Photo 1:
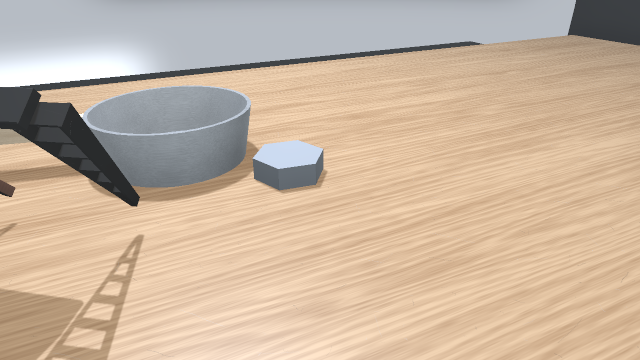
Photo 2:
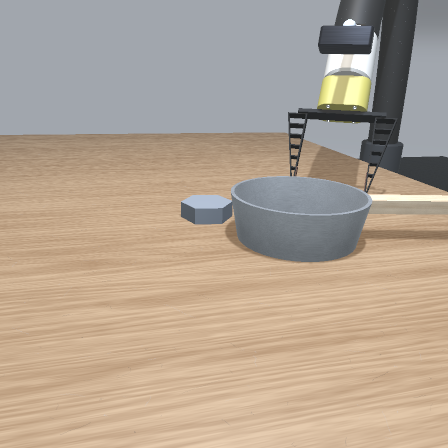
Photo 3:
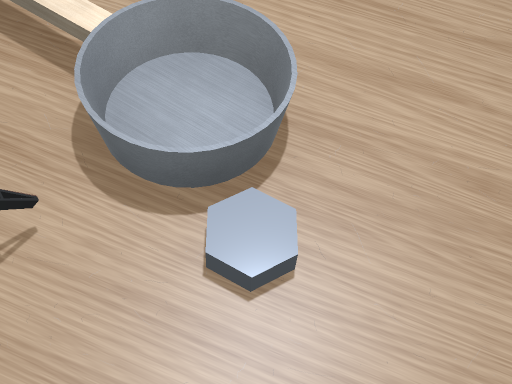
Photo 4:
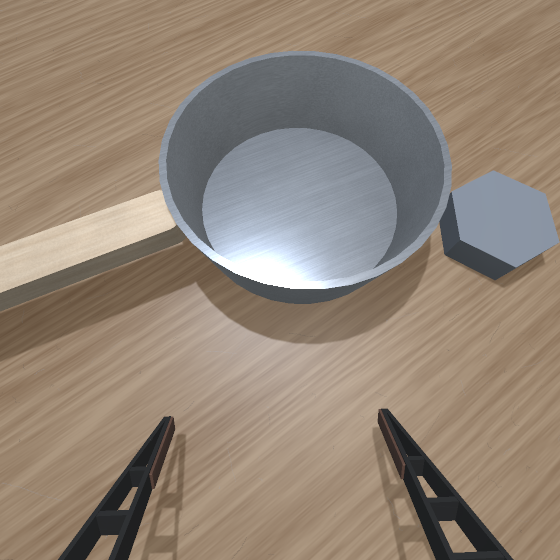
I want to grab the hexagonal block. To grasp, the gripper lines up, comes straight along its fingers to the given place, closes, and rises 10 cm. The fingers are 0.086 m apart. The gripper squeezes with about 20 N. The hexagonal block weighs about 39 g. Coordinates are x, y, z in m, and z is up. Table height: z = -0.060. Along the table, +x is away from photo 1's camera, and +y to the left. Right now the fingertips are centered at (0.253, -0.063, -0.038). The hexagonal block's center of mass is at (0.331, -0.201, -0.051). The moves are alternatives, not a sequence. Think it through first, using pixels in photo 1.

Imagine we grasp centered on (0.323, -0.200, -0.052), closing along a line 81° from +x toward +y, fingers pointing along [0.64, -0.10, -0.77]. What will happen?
Open fingertips: (235, 165) and (338, 171)
Their height above the table: 0.008 m
Way in: clear.
The fingers overlap it by 0.016 m from their tips.
Width at the pads: 0.052 m
Once gripped, the pads press on it head-on.
Weight: about 39 g
Center of mass: (289, 163)
The pads can hold that.
Answer: It's held firmly, and lifts cleanly.

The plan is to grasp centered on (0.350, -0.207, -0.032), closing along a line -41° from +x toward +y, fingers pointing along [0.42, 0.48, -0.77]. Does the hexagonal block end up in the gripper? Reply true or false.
Open fingertips: (258, 149) and (329, 121)
Their height above the table: 0.028 m
Way in: clear.
Between the pads: nothing. They close 0.009 m short of it.
Answer: false

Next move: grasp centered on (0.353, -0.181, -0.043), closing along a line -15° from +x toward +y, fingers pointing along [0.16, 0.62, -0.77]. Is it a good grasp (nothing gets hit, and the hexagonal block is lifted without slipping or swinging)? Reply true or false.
Open fingertips: (246, 165) and (282, 128)
Their height above the table: 0.017 m
Way in: clear.
The fingers overlap it by 0.005 m from their tips.
They meet a corner or a slope.
That's too steep for friction to hold.
Answer: false

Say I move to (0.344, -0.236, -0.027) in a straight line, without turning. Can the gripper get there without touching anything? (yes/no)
Path of the gripper's tip: (72, 196) to (330, 130)
Height above the table: 0.022 m to 0.033 m
After 0.085 m, a finger hits the pan at (142, 156).
Answer: no

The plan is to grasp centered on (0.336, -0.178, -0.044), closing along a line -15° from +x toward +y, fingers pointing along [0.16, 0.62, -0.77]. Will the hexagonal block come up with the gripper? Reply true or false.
Open fingertips: (239, 175) and (278, 135)
Their height above the table: 0.016 m
Way in: clear.
The fingers overlap it by 0.006 m from their tips.
They meet a corner or a slope.
That's too steep for friction to hold.
Answer: false
